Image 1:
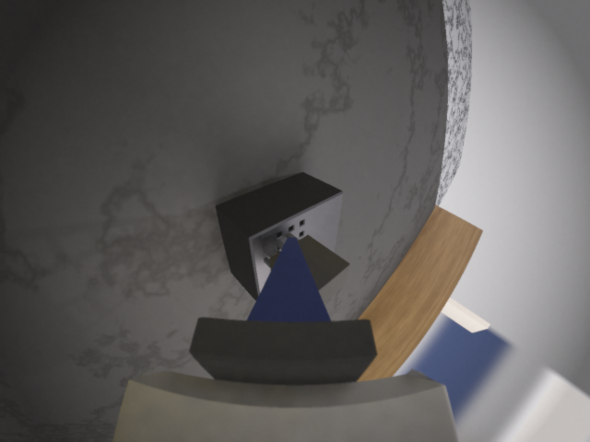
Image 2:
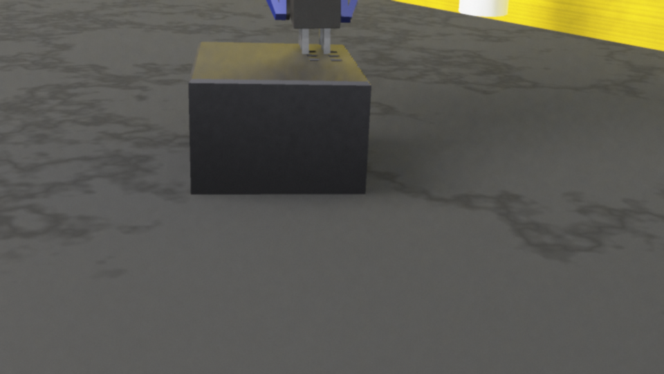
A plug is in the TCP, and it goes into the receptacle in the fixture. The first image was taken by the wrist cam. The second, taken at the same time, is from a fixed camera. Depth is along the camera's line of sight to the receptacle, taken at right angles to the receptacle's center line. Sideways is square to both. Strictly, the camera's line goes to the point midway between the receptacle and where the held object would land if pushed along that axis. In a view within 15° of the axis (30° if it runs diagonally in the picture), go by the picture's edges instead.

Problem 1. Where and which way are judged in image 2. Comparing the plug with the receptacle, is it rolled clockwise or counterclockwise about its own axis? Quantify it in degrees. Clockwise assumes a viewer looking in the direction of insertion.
0°
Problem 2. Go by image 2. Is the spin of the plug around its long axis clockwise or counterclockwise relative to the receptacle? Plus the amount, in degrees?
0°
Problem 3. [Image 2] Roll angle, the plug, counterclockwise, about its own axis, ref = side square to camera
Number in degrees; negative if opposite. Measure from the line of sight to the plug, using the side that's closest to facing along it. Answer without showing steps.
5
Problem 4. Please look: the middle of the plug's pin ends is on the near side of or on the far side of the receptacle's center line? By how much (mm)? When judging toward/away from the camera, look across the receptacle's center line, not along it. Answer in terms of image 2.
10.5 mm to the far side
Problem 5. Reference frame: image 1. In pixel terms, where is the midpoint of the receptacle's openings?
[291, 234]
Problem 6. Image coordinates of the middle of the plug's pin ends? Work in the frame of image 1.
[276, 247]
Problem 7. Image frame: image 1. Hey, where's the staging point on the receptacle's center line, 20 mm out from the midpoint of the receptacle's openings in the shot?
[317, 253]
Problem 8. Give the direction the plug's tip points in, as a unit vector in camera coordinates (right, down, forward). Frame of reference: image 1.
[-0.68, -0.46, 0.56]
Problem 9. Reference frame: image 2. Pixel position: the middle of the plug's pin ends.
[314, 48]
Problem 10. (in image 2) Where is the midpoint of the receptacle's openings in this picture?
[323, 55]
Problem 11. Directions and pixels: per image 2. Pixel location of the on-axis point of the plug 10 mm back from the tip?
[314, 22]
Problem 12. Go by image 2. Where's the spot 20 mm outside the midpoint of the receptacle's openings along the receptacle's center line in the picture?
[325, 0]
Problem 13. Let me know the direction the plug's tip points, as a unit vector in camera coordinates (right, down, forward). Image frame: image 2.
[-0.01, 0.93, 0.36]
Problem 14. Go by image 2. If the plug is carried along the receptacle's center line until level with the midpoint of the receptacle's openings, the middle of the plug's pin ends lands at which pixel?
[314, 50]
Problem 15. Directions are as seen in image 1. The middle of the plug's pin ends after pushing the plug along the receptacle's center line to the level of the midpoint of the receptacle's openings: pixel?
[276, 246]
